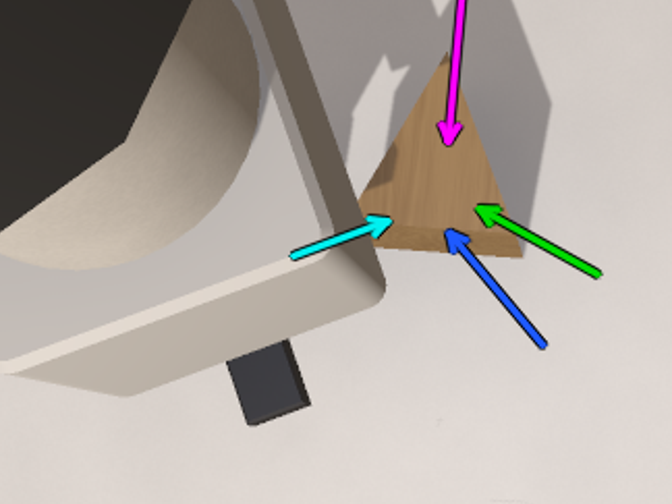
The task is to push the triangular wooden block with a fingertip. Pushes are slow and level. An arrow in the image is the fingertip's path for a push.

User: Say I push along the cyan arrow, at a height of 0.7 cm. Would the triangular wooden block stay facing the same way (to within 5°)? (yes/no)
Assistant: no
